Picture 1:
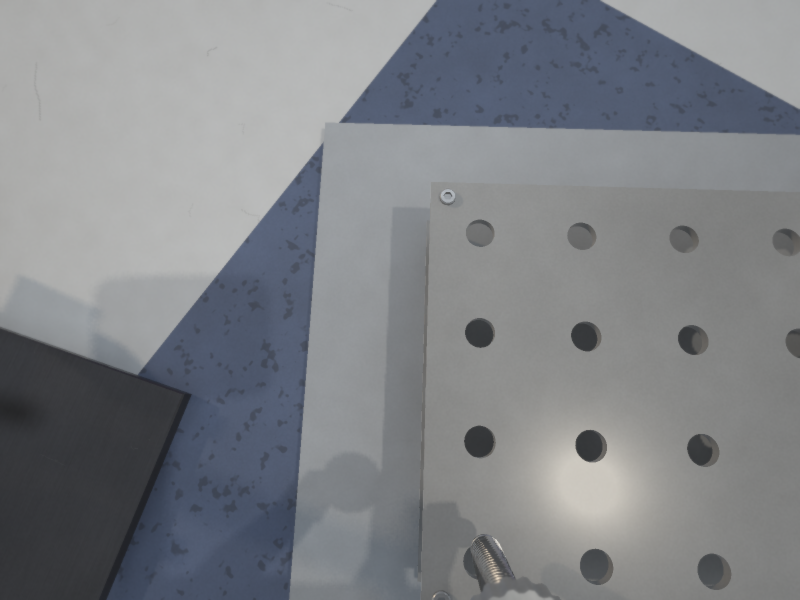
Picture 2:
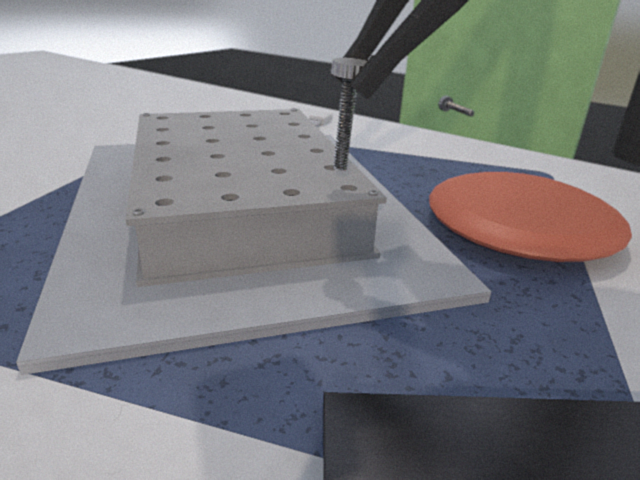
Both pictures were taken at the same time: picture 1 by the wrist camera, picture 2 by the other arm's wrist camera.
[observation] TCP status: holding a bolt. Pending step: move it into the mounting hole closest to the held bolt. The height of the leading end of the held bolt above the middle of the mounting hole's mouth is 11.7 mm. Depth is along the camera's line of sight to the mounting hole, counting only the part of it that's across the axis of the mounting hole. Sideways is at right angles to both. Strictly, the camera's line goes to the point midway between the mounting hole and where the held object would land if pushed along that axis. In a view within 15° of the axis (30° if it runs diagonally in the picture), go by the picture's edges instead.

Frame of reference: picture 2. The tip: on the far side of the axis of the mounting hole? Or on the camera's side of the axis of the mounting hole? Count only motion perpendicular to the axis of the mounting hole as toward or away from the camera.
camera's side

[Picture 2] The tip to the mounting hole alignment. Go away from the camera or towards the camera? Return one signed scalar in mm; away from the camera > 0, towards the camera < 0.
2

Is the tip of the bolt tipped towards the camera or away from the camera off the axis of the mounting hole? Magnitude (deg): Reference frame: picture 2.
away, 1°
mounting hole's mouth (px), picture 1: (479, 561)
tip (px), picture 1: (485, 549)
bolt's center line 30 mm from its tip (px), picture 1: (501, 594)
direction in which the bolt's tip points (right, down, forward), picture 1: [0.05, 0.18, 0.98]
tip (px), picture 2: (339, 168)
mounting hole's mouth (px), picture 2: (348, 187)
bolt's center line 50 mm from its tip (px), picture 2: (351, 71)
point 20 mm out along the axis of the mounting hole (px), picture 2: (351, 152)
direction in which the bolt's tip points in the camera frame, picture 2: [-0.09, 0.86, 0.50]
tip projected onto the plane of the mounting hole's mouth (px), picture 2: (338, 188)
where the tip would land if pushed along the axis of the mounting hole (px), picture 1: (478, 538)

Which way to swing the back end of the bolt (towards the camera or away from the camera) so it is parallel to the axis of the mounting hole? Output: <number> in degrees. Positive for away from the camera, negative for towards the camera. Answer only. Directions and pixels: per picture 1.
-1

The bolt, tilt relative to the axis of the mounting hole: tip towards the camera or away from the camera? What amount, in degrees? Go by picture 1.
towards, 1°
